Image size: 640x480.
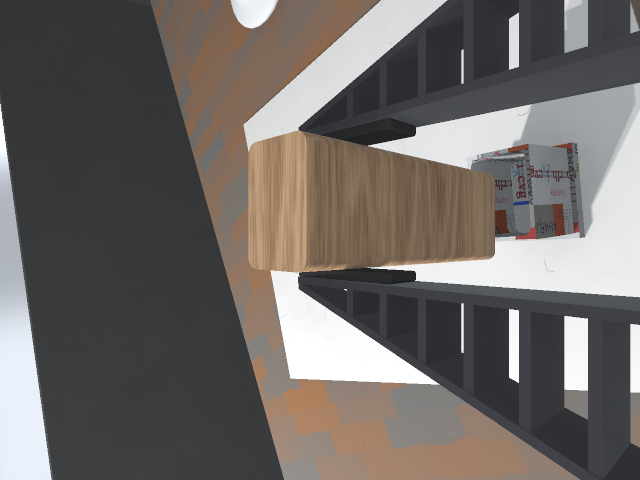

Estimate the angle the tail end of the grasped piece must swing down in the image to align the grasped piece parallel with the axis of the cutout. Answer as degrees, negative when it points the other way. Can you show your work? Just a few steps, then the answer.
Tip at (466,217)
50 mm back along its center line: (381,211)
If it were straight, that would be at (370,224)
The difference has a component of 13.0 px up in the image
At about 3.43 px/mm, that's 13.0 / 3.43 = 3.8 mm
Its tail end leans asin(3.8 / 50) = 4° that way, so its tip points down in the image
So: +4

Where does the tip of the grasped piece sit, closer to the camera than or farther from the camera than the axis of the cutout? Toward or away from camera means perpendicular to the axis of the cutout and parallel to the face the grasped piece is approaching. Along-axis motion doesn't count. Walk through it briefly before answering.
Tip at (466,217), cutout at (499,196)
Gap along the axis ≈ 14.0 mm
Pushed straight in, it lands at (487,215)
Its miss has a component of 12.5 px farther from the camera
Scale that way ≈ 2.45 px/mm
Offset = 12.5 / 2.45 = 5.1 mm
So: farther

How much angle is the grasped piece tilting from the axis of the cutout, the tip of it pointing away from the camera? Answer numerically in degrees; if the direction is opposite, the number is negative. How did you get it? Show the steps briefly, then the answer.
If it were straight, the grasped piece would be seen about 33° from end-on
It's seen about 28° from end-on
Its tail end leans 33 - 28 = 5° closer to the camera, so its tip points farther from the camera
So: +5

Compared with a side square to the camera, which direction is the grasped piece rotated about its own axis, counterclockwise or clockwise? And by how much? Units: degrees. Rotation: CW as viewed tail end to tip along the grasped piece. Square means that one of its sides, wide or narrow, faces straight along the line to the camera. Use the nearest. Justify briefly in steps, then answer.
Across its tip, its midline runs from (466,175) to (466,258)
Square to the camera, that would run from (470,175) to (462,258)
So it's rolled about 6° counterclockwise
So: counterclockwise, 6°

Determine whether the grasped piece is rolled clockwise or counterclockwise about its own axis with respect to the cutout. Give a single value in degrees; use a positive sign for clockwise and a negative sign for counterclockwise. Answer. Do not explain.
+3

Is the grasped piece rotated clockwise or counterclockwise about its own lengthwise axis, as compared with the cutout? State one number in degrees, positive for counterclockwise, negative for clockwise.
-3

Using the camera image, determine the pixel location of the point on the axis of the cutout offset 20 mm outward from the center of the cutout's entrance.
(469,196)

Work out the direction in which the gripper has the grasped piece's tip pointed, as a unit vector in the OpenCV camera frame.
[0.72, 0.00, 0.69]

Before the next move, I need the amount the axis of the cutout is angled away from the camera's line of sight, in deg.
29°
